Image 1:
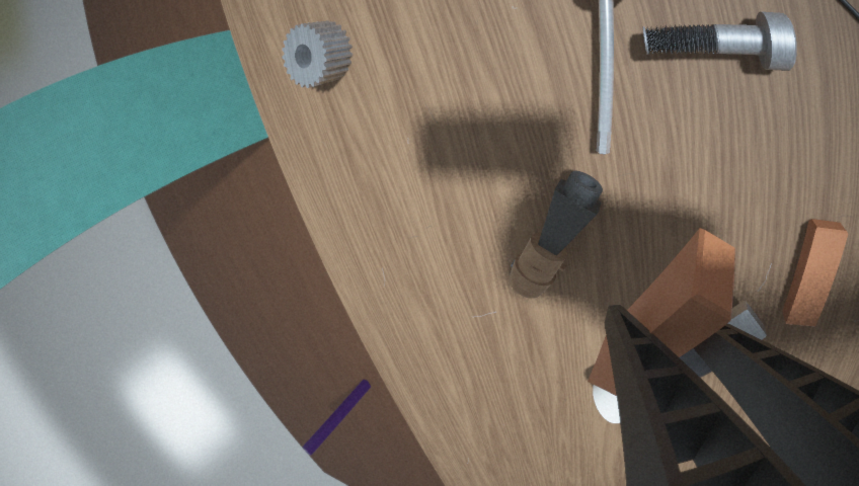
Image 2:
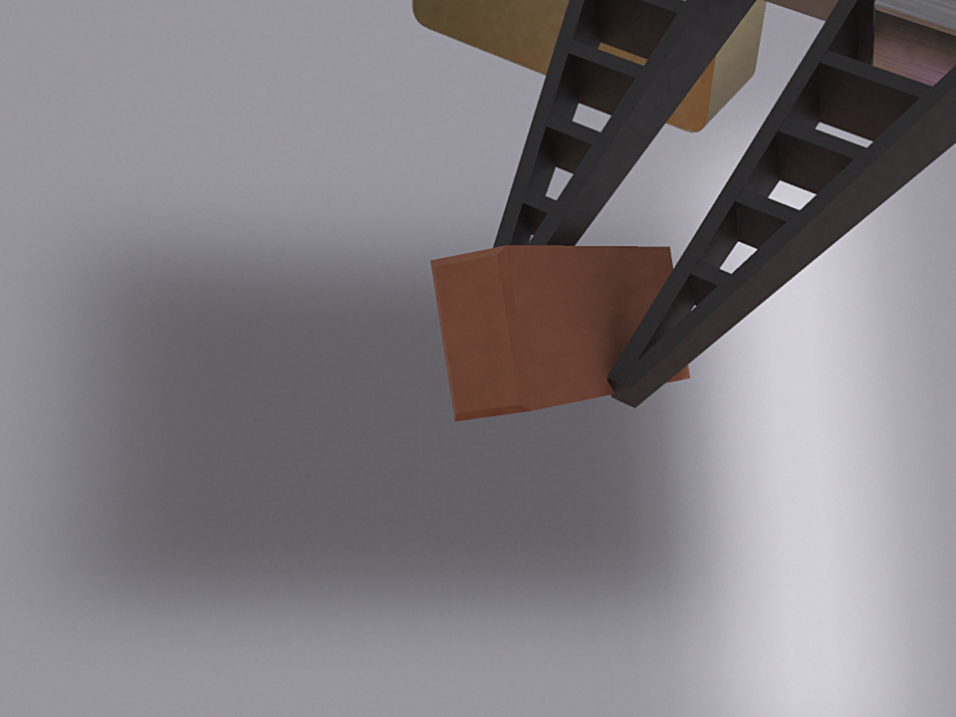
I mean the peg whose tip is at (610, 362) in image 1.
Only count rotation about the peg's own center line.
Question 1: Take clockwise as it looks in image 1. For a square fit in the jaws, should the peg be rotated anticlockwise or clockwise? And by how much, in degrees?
31° anticlockwise

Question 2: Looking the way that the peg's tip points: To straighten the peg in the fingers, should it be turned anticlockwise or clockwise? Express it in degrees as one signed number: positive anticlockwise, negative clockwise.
31

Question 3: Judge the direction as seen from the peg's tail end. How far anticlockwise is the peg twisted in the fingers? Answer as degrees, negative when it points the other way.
-31

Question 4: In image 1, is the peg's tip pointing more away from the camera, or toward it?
away

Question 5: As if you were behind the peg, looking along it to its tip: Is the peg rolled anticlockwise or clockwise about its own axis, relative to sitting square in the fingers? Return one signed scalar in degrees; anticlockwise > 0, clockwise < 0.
-31
